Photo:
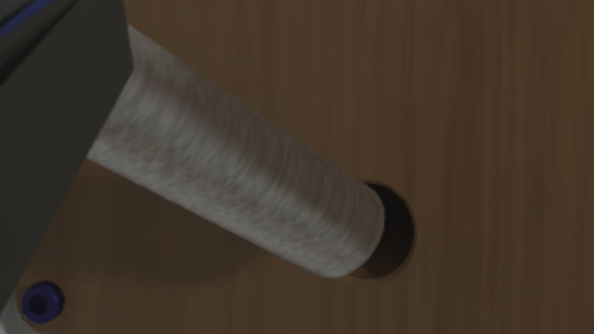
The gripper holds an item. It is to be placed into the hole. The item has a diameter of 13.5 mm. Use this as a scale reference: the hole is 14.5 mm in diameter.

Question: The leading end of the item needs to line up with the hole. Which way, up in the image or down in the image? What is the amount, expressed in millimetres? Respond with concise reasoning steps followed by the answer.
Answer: Tip at [340, 229], hole at [365, 232]
Gap along the axis ≈ 10.3 mm
Pushed straight in, it lands at [369, 208]
Its miss has a component of 24.2 px up in the image
Scale that way ≈ 6.68 px/mm
Offset = 24.2 / 6.68 = 3.6 mm
=> down, 3.6 mm
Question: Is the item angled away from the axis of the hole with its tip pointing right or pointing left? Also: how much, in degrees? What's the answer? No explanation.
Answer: right, 7°
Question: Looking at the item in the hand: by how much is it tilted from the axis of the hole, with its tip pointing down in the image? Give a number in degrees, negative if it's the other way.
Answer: 32
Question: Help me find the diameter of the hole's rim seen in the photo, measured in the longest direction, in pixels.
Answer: 97 px
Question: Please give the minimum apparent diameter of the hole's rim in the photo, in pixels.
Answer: 92 px
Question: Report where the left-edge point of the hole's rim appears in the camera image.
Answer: [319, 231]
